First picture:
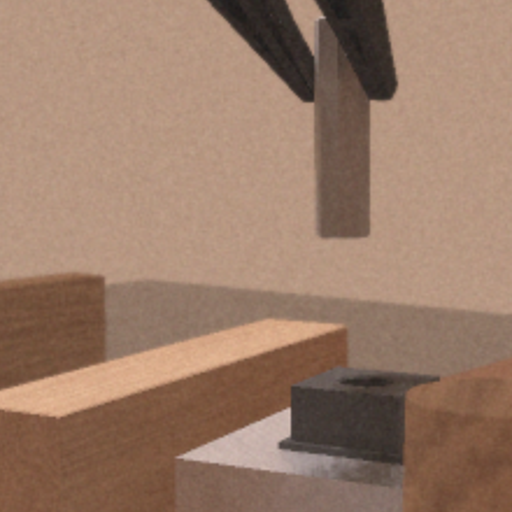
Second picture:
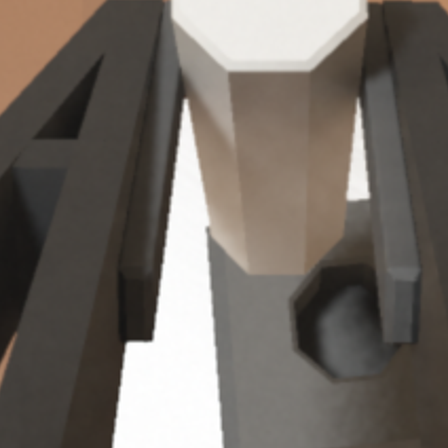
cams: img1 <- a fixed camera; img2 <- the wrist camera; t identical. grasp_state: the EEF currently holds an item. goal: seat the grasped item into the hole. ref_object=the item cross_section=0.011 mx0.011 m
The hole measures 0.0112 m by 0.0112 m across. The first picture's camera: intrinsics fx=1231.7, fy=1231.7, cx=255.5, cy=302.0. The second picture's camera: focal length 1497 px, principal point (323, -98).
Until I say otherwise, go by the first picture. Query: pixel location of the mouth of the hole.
(366, 380)
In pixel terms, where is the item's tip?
(342, 237)
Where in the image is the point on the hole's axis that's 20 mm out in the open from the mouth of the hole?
(367, 288)
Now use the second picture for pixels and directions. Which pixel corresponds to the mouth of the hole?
(350, 318)
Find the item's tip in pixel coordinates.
(277, 210)
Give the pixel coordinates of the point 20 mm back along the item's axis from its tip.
(274, 132)
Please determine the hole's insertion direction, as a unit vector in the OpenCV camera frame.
[-0.03, 0.45, 0.89]
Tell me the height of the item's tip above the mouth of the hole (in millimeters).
31
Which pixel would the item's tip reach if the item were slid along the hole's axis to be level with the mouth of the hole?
(275, 291)
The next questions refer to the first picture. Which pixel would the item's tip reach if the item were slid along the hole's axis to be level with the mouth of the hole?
(341, 375)
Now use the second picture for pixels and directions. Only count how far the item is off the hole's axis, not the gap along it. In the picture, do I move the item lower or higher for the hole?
Move it lower in the picture.
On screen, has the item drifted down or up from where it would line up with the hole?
Up
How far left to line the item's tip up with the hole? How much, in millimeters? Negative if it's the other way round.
-8
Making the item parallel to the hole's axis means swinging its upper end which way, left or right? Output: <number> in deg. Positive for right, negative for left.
1
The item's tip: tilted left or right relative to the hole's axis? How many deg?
1° right
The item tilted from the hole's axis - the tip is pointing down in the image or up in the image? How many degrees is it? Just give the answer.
1° down
